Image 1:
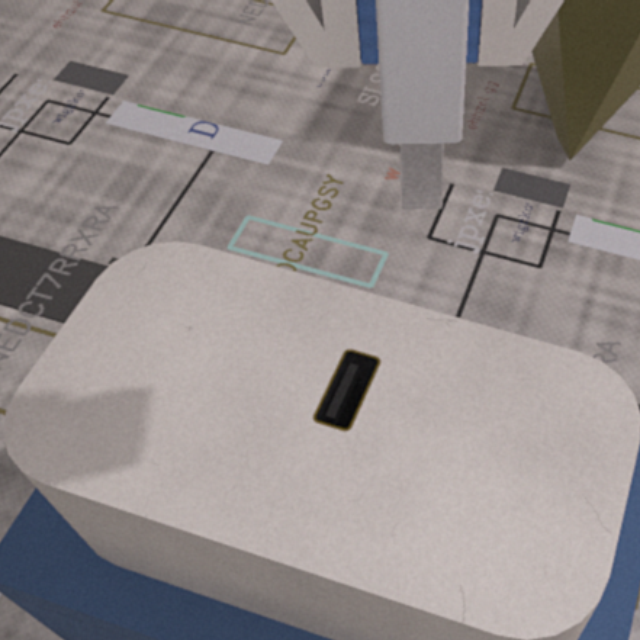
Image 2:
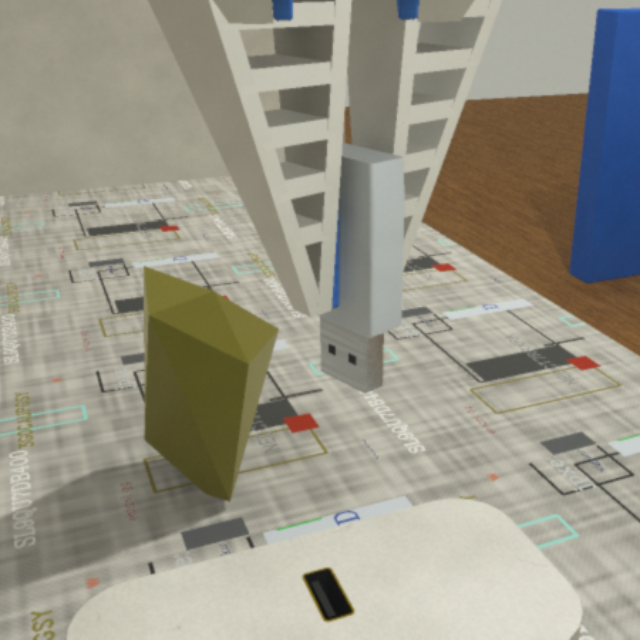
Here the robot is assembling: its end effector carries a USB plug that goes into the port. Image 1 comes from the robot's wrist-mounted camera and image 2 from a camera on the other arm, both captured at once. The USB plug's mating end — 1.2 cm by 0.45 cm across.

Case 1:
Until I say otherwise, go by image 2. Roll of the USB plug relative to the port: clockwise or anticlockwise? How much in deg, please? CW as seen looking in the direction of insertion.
Anticlockwise, 22°
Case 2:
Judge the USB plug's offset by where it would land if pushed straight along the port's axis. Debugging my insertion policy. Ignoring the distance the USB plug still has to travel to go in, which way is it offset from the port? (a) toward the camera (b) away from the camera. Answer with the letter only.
b
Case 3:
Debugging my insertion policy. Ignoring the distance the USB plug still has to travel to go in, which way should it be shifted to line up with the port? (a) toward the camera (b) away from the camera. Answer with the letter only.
a
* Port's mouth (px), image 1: (347, 388)
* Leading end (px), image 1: (419, 171)
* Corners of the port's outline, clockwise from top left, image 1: (347, 349), (379, 359), (348, 430), (313, 419)
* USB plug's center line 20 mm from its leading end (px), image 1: (419, 18)
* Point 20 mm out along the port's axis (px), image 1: (336, 309)
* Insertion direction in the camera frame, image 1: [-0.04, 0.55, 0.83]
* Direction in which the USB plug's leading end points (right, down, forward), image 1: [-0.04, 0.55, 0.83]
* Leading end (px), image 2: (351, 378)
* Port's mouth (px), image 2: (327, 593)
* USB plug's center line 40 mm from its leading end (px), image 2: (351, 159)
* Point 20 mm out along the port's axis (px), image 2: (326, 503)
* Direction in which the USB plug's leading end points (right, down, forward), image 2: [-0.02, 0.92, 0.38]
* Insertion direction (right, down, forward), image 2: [-0.02, 0.92, 0.38]
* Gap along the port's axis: 38.6 mm
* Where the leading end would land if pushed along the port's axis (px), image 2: (351, 552)
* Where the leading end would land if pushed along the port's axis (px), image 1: (420, 355)
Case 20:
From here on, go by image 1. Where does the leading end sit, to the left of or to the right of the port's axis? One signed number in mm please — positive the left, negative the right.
-11.3
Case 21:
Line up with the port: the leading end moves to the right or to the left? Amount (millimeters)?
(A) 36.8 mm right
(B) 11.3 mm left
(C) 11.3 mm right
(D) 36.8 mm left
B
